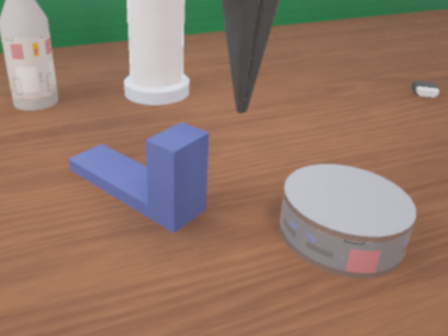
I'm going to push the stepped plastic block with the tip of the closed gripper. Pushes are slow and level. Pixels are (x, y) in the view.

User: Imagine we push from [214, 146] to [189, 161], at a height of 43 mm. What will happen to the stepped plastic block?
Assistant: It slides, and turns clockwise by about 10° (seen from above).
